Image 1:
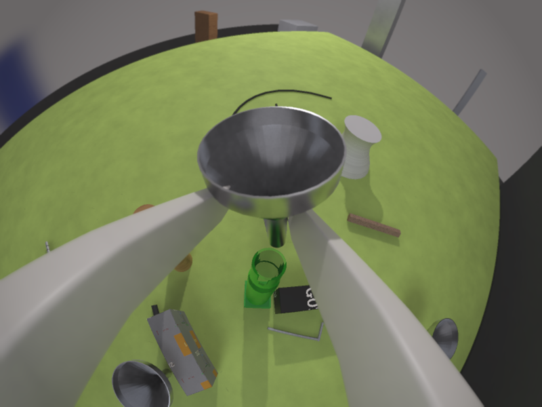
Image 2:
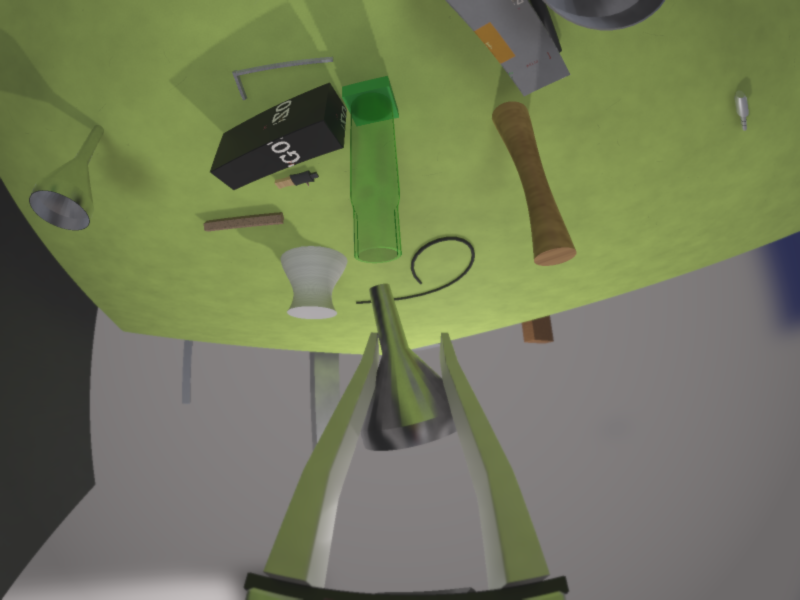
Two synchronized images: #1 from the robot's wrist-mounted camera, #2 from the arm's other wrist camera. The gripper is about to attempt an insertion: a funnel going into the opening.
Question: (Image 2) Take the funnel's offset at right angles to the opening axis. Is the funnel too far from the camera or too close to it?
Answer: Too far from the camera, by 12.5 mm.
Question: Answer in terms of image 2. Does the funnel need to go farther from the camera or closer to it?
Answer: Closer to the camera, by 12.5 mm.
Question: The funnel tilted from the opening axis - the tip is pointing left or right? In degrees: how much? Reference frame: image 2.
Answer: 10.6° left
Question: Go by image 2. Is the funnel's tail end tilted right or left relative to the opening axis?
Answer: Right
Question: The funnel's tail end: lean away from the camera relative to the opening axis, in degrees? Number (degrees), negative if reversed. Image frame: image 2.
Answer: -0.8
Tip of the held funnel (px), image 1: (277, 240)
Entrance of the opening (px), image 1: (269, 263)
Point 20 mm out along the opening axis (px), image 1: (273, 252)
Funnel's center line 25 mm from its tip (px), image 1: (275, 219)
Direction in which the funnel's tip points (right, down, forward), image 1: [0.05, 0.61, 0.79]
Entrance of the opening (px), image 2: (378, 255)
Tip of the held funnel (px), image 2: (379, 287)
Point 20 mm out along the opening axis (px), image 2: (380, 293)
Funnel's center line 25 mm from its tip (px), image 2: (390, 332)
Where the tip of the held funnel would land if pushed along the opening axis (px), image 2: (377, 263)
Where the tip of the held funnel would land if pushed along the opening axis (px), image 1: (274, 248)
